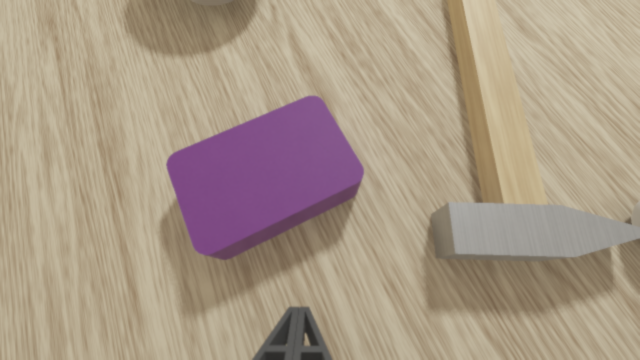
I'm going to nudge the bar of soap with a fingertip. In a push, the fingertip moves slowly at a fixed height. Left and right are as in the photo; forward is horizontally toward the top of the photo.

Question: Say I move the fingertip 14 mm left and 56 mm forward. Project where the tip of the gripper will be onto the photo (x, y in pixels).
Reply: (273, 190)

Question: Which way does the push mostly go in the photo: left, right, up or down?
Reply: up

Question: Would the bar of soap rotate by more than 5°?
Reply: No.
